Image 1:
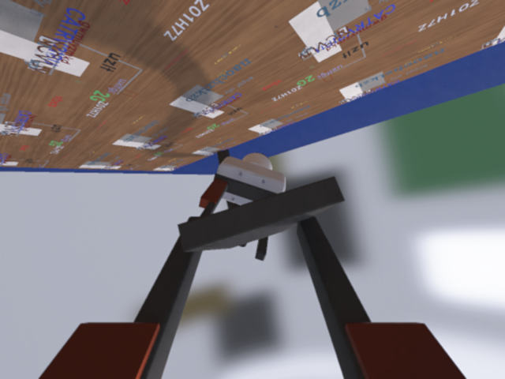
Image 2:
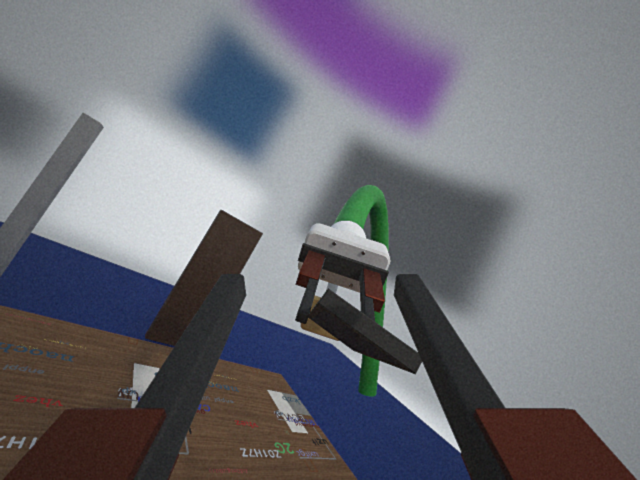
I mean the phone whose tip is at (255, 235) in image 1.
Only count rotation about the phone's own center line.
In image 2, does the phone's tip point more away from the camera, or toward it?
Toward
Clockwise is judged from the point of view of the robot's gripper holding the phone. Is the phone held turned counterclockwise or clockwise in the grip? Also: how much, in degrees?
17 degrees counterclockwise
